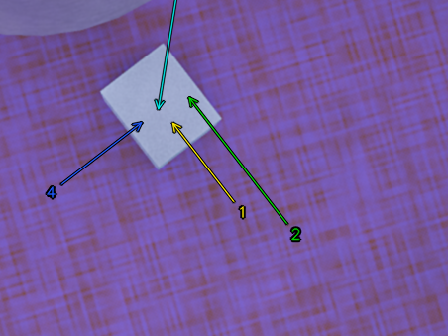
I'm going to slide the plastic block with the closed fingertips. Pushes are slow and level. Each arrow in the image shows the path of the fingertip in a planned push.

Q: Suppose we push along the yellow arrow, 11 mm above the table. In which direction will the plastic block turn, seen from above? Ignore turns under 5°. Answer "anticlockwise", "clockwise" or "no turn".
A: no turn
